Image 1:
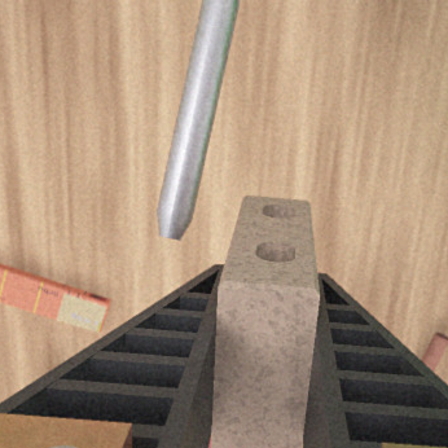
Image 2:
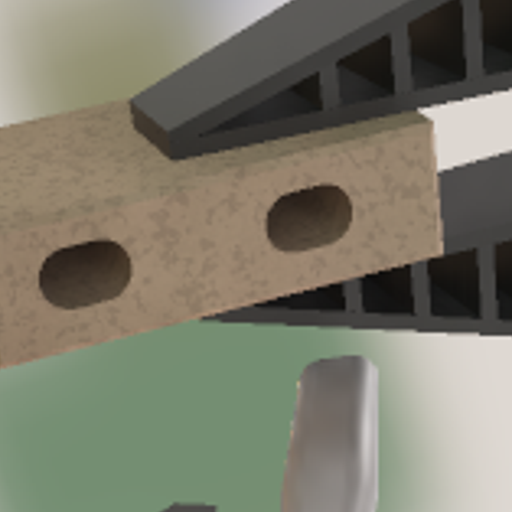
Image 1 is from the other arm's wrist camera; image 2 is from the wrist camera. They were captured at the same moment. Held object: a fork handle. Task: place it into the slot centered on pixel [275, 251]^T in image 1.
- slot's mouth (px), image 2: x=309, y=219
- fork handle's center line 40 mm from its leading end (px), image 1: x=220, y=8
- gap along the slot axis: 0.1 cm
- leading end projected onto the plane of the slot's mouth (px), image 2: x=336, y=368
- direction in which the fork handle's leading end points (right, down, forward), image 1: [-0.23, 0.97, 0.06]
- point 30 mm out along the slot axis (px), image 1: x=291, y=70
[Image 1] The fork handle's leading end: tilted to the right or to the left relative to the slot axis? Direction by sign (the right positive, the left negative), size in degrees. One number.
-10.0
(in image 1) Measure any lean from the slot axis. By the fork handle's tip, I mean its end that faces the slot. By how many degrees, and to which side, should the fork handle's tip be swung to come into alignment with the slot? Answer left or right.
10.0 degrees, right
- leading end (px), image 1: x=169, y=238
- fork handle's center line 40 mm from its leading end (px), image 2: x=329, y=492
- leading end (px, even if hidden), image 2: x=339, y=371
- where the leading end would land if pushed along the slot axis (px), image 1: x=169, y=244
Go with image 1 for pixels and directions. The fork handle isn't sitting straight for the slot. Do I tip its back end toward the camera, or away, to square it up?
Toward
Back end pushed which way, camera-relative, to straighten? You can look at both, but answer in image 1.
Toward the camera.
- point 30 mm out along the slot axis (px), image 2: x=413, y=305
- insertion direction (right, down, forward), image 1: [-0.09, 0.90, 0.43]
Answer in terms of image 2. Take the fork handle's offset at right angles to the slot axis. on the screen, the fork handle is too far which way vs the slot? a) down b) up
a
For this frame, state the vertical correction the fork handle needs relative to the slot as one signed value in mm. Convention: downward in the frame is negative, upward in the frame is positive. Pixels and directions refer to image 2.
+18 mm
